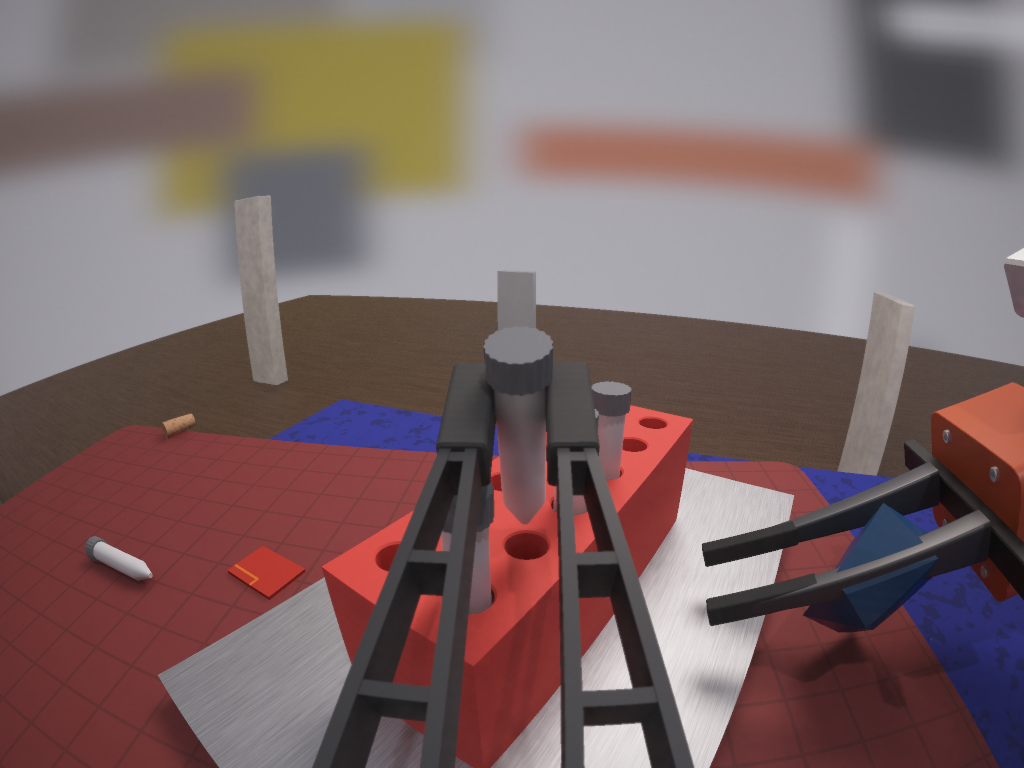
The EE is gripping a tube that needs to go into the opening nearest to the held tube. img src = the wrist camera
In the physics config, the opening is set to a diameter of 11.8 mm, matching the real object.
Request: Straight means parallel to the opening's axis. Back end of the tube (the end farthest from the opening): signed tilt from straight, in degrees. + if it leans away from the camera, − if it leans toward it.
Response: -18°

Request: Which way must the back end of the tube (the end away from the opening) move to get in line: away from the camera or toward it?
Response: Away from the camera

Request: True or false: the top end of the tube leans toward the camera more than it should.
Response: True

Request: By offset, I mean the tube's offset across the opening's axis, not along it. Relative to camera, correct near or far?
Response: Far

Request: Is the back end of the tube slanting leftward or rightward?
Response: It slants leftward.
